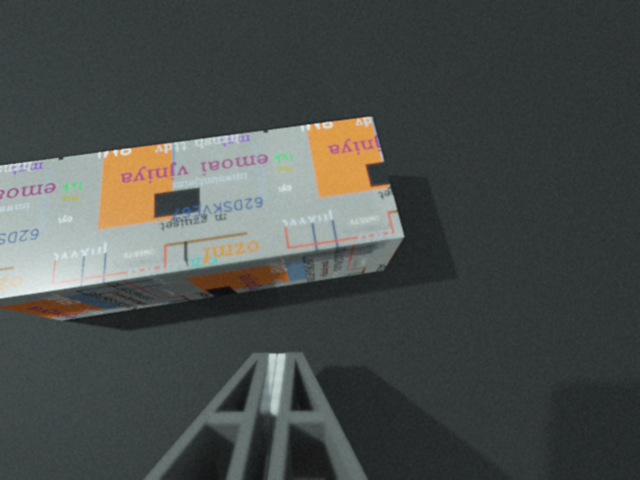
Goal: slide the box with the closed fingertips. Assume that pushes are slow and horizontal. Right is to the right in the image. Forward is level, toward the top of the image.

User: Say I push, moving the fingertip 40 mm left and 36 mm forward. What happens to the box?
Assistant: It slides, and turns clockwise by about 20° (seen from above).
